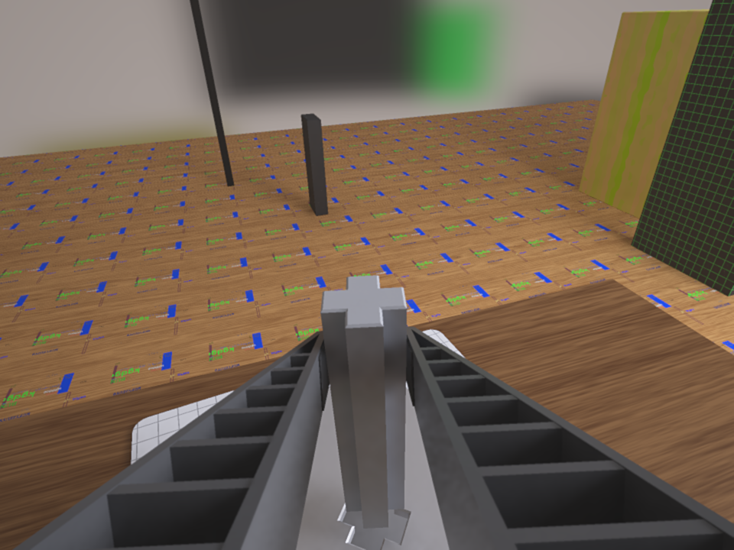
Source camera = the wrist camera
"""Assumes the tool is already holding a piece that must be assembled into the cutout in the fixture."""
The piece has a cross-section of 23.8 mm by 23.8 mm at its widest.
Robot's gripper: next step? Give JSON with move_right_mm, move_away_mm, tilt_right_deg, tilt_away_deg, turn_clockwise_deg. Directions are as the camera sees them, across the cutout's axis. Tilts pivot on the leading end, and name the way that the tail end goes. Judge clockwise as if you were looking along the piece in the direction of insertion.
{"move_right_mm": -0.3, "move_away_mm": -1.1, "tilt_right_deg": 1, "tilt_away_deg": 2, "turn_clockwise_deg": 23}
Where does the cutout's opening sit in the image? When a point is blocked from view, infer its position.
[374, 516]
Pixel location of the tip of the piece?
[374, 499]
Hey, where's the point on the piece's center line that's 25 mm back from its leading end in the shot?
[372, 464]
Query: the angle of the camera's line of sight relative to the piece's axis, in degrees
28.6°
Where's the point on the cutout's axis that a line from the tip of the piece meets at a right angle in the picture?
[374, 501]
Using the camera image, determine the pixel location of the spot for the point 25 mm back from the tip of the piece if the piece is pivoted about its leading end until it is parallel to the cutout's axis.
[373, 462]
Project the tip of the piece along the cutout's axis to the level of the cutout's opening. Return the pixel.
[375, 513]
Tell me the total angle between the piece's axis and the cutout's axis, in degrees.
2.4°
